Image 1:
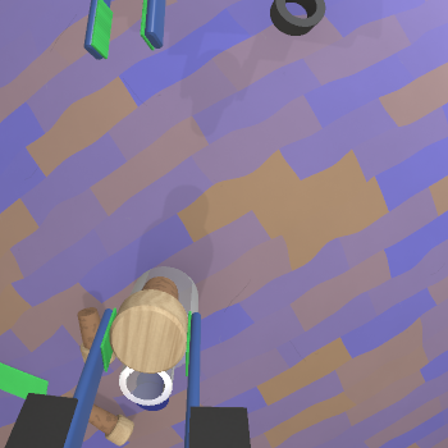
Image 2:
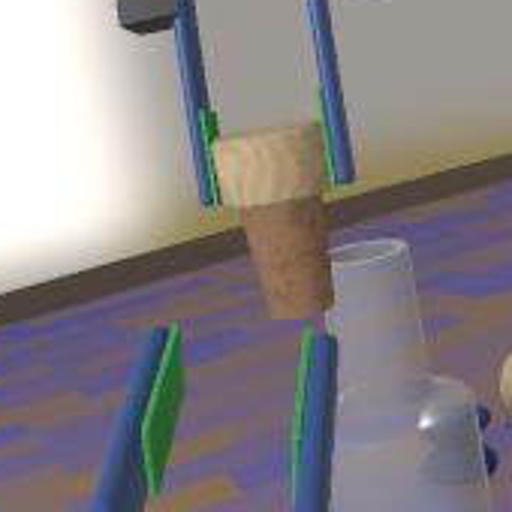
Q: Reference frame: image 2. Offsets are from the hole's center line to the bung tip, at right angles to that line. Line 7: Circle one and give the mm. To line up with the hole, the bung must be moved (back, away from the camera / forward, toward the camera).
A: Back, away from the camera, 42 mm

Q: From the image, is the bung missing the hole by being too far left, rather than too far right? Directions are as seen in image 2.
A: Yes

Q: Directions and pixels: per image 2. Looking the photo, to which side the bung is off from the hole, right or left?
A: Left
